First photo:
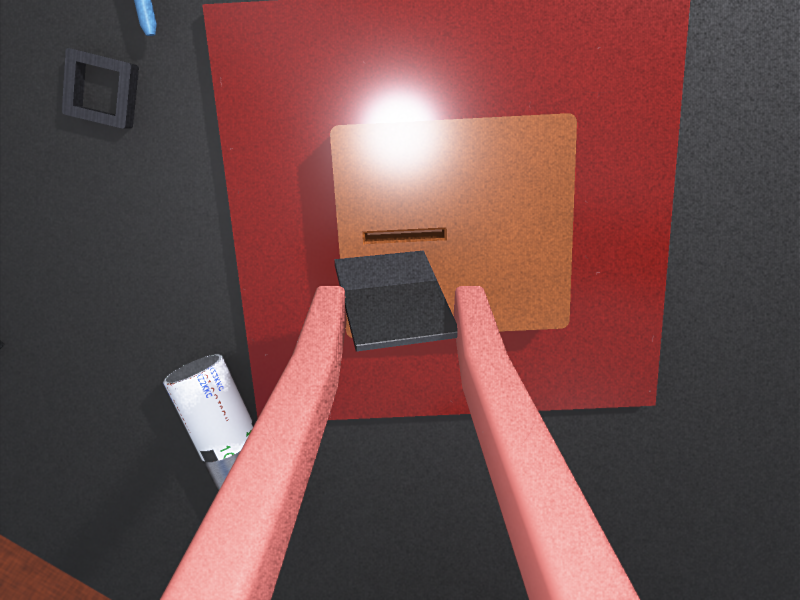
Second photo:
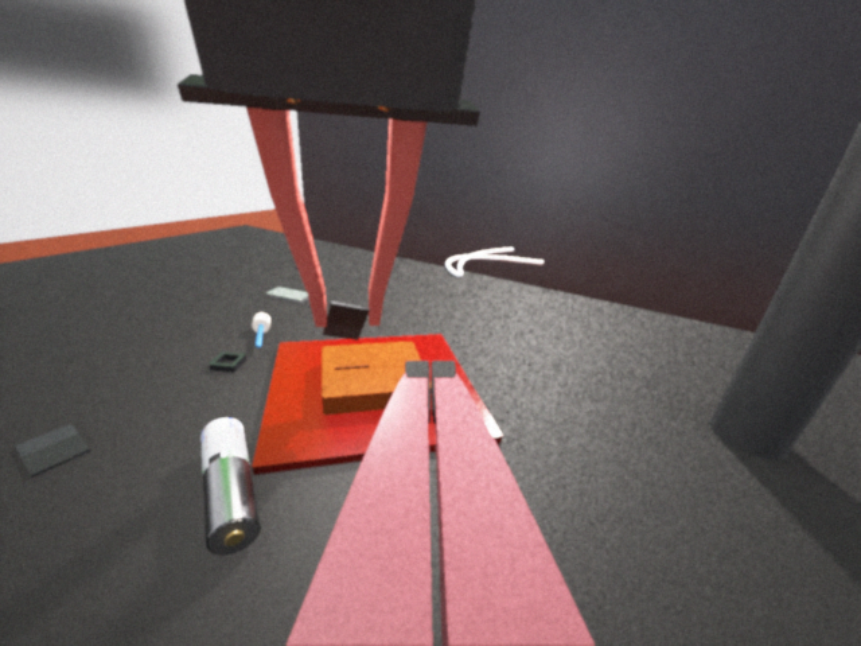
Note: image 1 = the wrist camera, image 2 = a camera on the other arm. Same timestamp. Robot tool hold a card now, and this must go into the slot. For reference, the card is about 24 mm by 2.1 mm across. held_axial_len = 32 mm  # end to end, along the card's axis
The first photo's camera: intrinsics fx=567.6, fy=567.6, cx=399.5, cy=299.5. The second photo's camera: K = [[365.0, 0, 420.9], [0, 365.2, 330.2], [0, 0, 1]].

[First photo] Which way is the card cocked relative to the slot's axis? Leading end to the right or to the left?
left
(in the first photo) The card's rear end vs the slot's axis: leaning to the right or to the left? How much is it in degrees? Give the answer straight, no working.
right, 13.4 degrees
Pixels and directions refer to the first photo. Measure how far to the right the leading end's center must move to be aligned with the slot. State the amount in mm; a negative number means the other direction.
7
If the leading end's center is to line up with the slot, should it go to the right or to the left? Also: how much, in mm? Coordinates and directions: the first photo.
right, 7 mm
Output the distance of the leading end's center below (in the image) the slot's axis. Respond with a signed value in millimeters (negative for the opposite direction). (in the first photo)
1
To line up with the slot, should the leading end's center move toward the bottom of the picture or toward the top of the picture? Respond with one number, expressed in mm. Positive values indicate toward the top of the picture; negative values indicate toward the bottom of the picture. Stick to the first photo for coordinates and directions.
1
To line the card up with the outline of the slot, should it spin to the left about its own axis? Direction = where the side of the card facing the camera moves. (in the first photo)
yes
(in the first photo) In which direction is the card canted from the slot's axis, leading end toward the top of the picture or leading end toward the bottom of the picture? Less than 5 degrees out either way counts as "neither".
up
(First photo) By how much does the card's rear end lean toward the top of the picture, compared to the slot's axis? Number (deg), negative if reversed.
-24.3
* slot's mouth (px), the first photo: [404, 235]
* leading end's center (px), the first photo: [379, 257]
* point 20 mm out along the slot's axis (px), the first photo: [405, 248]
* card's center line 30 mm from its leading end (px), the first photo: [406, 335]
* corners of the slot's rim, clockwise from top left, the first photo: [364, 233], [444, 229], [444, 238], [365, 242]
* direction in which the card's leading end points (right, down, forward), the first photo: [-0.23, -0.64, 0.73]
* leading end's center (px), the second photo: [340, 336]
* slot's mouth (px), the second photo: [351, 367]
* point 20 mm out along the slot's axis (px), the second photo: [351, 342]
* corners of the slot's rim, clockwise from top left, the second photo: [334, 367], [368, 365], [369, 367], [334, 369]
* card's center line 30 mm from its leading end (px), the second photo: [350, 307]
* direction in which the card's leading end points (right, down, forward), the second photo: [-0.36, 0.61, 0.71]
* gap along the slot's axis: 26 mm
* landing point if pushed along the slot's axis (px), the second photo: [341, 368]
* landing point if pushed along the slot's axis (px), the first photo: [382, 239]
